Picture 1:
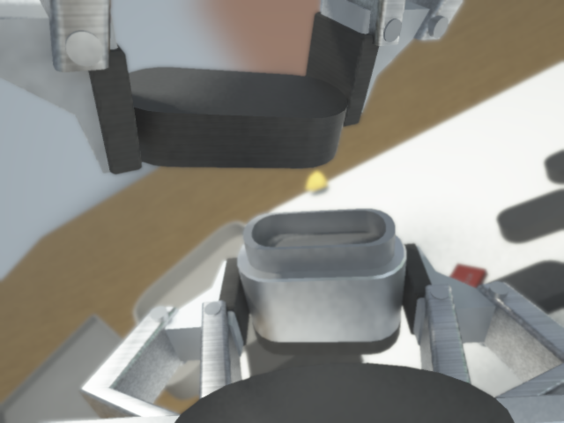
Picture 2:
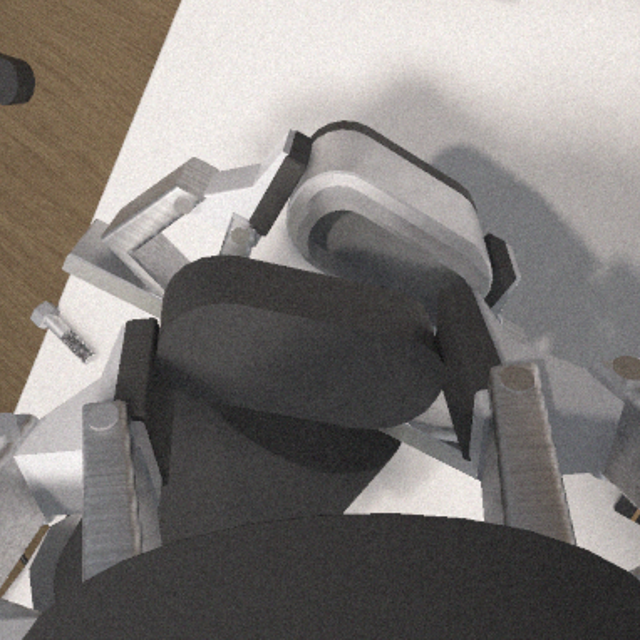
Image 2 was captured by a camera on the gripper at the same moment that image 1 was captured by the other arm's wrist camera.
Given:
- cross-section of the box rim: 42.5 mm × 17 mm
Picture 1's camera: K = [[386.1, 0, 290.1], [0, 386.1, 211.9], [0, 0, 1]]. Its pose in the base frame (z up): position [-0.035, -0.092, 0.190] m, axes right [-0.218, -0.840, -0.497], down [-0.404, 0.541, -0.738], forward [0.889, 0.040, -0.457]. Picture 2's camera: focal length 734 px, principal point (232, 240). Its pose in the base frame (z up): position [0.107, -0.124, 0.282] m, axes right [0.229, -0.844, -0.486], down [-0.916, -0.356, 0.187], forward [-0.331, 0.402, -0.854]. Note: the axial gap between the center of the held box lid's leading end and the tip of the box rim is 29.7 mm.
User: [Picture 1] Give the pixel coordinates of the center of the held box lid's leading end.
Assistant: (235, 141)
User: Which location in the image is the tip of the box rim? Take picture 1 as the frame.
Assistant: (317, 227)
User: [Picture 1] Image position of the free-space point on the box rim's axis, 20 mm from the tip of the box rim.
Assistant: (312, 165)
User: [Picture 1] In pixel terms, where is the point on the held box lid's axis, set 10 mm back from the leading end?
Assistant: (236, 100)
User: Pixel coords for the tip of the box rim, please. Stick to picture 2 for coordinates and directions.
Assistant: (388, 270)
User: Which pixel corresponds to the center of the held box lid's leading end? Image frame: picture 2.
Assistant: (297, 319)
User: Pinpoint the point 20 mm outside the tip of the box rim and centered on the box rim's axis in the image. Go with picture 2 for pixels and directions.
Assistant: (390, 322)
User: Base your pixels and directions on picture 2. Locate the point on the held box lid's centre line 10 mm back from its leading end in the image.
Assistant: (301, 361)
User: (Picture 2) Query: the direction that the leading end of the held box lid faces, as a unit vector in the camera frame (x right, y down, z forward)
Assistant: [0.00, -0.60, 0.80]
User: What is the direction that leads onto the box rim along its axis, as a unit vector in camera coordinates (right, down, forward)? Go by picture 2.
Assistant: [0.17, -0.46, 0.87]
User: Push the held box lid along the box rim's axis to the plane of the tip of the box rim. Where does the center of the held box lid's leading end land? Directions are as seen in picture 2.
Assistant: (310, 242)
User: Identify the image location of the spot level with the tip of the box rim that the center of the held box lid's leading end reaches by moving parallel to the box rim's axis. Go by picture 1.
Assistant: (255, 239)
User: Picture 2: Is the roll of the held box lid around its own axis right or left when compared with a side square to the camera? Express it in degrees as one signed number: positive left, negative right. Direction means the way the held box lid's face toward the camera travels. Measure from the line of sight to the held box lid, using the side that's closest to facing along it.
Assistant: -23
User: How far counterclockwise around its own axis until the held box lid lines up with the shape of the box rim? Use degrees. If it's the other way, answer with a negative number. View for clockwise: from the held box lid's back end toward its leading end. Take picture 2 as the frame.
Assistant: -13
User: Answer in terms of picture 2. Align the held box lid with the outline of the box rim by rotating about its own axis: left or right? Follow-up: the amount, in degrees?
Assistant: 13° right
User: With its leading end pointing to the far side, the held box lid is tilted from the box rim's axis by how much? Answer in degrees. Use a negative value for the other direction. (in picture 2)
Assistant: -10
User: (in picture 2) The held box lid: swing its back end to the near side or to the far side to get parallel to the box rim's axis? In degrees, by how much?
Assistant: 10° to the near side
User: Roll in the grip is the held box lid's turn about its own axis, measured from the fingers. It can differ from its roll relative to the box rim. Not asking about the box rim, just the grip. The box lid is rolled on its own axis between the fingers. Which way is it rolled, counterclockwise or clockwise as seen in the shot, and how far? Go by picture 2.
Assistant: Clockwise, 23°
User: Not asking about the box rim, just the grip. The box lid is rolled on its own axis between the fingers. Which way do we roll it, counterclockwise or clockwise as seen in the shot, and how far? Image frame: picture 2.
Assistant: Counterclockwise, 23°
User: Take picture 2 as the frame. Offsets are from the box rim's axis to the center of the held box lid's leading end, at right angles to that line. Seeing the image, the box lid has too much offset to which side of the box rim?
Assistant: The left
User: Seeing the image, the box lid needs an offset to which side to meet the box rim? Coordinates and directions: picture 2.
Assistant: The right
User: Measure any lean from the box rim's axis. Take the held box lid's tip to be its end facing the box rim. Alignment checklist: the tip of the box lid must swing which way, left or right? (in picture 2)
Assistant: right
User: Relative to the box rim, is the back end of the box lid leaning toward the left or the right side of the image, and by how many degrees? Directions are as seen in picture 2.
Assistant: Toward the right side, 10 degrees
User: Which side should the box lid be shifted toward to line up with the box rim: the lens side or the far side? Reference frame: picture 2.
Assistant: the far side
